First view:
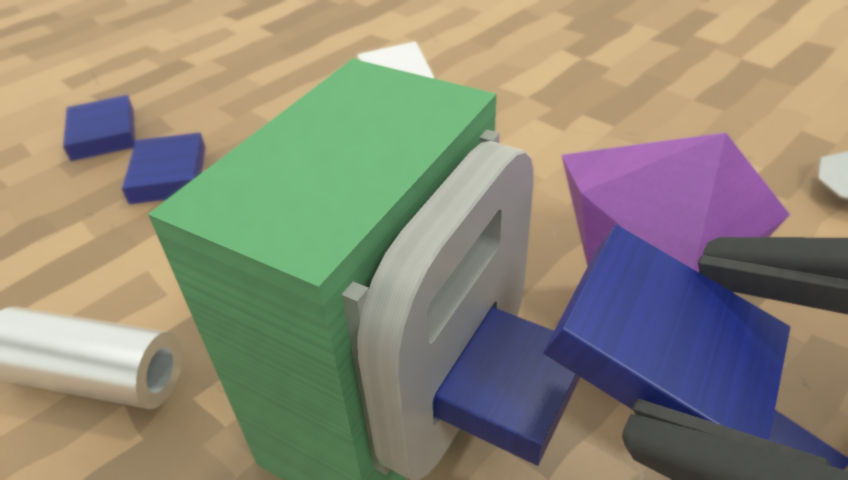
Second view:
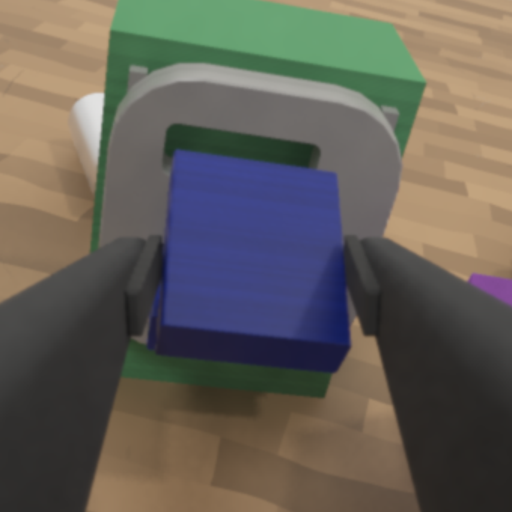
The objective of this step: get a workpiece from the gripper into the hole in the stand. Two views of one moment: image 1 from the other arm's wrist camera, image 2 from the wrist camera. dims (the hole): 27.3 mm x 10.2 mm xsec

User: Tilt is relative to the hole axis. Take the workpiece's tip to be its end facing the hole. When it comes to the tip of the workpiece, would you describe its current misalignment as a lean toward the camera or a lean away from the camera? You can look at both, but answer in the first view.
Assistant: Toward
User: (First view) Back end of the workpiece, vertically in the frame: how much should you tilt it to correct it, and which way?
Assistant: 11.8°, up
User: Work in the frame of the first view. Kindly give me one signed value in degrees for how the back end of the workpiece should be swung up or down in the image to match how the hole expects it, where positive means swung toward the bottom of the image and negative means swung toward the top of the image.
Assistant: -11.8°
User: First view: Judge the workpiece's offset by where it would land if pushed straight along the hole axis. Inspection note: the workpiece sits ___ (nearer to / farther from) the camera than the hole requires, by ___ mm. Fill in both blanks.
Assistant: Nearer to, 5.3 mm
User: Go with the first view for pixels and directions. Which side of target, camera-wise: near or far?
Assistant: Near.
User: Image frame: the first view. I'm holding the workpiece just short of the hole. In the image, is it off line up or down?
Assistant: up
